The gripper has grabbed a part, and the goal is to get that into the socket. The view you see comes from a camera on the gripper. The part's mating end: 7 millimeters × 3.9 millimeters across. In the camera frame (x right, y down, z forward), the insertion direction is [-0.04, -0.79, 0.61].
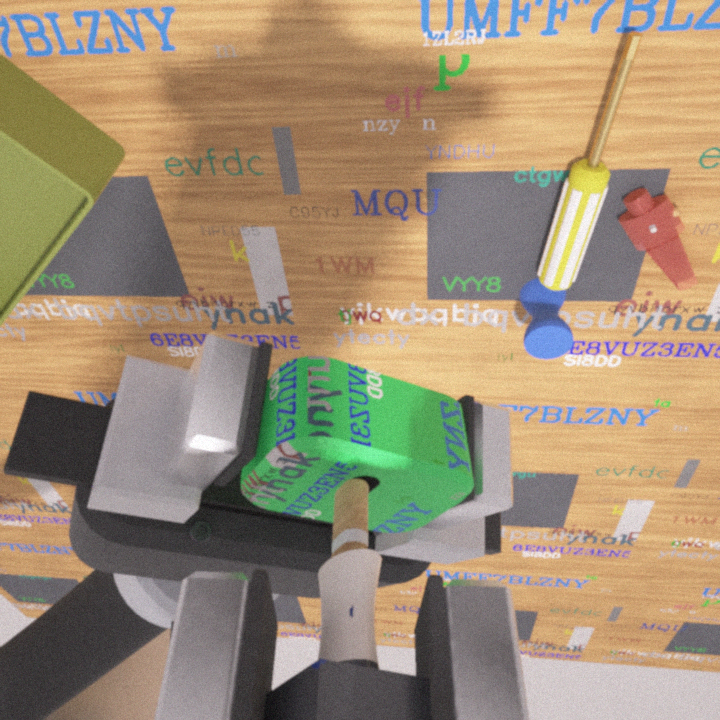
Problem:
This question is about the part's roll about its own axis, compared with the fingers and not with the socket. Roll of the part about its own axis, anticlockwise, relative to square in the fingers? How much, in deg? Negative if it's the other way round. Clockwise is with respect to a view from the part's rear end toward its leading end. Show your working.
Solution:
Across its leading end, its midline runs from (340, 486) to (362, 492)
Square in the fingers, that would run from (339, 488) to (363, 489)
So it's rolled about 26° clockwise
Answer: -26
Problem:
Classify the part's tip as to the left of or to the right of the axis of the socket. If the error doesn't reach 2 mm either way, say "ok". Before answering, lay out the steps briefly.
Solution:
Leading end at (351, 489), socket at (359, 487)
Gap along the axis ≈ 2.2 mm
Pushed straight in, it lands at (351, 476)
Its miss has a component of 7.8 px to the left
Scale that way ≈ 6.22 px/mm
Offset = 7.8 / 6.22 = 1.3 mm
Answer: ok
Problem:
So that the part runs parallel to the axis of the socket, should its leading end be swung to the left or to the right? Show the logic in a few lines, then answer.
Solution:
Leading end at (351, 489)
30 mm back along its center line: (345, 698)
If it were straight, that would be at (359, 702)
The difference has a component of 13.8 px to the left
At about 7.86 px/mm, that's 13.8 / 7.86 = 1.8 mm
Its rear end leans asin(1.8 / 30) = 3° that way, so its leading end points to the right
Answer: left
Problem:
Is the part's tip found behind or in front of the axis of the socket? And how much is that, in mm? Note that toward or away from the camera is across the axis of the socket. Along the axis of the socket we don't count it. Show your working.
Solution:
Leading end at (351, 489), socket at (359, 487)
Gap along the axis ≈ 2.2 mm
Pushed straight in, it lands at (351, 476)
Its miss has a component of 11.0 px toward the viewer
Scale that way ≈ 2.87 px/mm
Offset = 11.0 / 2.87 = 3.8 mm
Answer: in front, 3.8 mm
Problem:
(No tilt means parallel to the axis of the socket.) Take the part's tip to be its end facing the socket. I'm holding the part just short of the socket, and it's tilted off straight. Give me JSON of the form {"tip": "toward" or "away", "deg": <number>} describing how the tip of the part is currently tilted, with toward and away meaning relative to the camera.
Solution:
{"tip": "away", "deg": 4}
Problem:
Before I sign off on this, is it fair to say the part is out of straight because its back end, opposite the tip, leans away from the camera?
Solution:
No
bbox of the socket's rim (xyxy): [340, 476, 378, 497]
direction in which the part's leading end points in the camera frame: [0.02, -0.75, 0.66]
